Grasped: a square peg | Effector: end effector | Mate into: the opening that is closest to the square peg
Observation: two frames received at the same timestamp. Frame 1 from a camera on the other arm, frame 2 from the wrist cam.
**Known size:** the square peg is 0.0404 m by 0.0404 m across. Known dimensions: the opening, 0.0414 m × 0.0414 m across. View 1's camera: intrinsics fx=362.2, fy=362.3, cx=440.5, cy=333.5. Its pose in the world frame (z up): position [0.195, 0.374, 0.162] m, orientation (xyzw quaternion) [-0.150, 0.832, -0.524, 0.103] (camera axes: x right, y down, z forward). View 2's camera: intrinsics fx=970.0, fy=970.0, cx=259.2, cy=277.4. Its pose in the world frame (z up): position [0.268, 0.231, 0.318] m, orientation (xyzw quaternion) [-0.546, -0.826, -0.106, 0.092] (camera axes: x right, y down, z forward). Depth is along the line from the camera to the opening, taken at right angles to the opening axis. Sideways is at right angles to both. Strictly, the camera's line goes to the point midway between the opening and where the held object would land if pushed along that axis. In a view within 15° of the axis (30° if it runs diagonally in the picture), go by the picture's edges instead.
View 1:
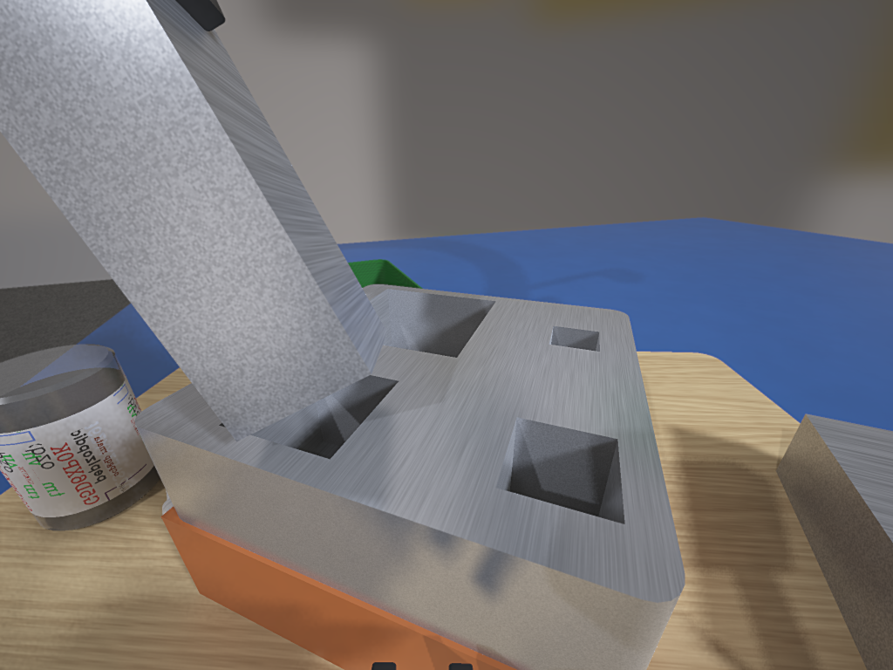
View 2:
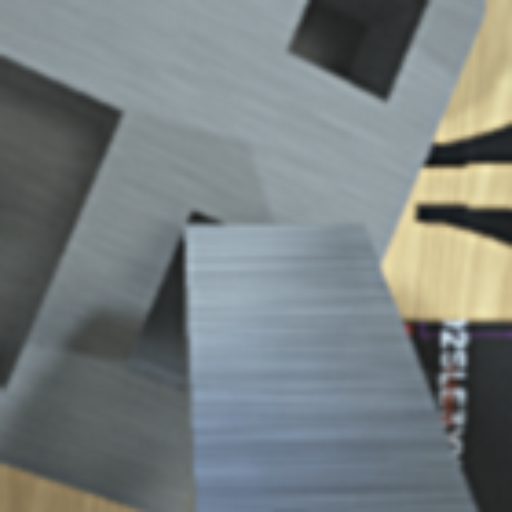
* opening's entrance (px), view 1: [316, 401]
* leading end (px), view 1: [324, 378]
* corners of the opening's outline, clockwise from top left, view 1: [218, 425], [307, 362], [399, 381], [330, 459]
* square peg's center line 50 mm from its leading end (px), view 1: [227, 229]
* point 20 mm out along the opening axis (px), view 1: [306, 348]
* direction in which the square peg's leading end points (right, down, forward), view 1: [0.45, 0.86, 0.25]
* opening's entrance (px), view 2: [235, 320]
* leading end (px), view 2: [271, 302]
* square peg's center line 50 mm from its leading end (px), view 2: [296, 440]
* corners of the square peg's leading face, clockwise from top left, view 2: [184, 224], [365, 224], [349, 371], [184, 374]
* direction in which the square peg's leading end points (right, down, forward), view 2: [-0.08, -0.50, 0.86]
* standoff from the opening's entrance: 12.3 mm
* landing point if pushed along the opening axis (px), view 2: [257, 297]
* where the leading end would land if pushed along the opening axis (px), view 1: [329, 410]
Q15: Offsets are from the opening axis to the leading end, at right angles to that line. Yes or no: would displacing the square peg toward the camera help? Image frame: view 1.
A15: No
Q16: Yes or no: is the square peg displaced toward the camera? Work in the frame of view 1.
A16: Yes
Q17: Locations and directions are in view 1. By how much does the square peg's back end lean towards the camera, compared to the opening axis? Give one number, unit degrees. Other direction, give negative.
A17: -18
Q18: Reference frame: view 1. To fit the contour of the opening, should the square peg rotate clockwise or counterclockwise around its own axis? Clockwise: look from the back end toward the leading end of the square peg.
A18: clockwise
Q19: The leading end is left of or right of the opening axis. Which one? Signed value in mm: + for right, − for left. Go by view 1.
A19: 3.5
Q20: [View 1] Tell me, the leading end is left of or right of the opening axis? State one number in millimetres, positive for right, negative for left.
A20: 3.5
